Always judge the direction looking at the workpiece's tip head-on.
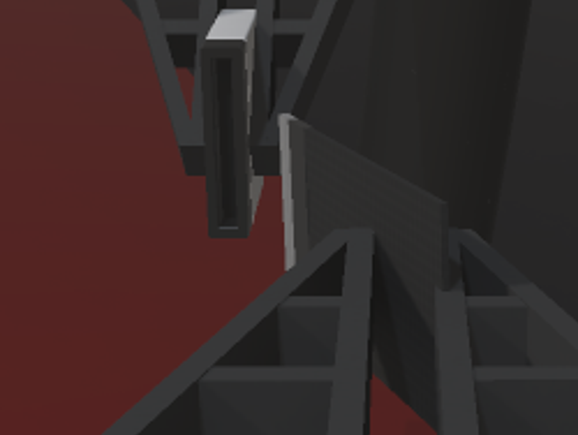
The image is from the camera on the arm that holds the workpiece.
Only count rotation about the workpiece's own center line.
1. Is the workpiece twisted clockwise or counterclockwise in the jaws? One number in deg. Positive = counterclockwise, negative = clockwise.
-2
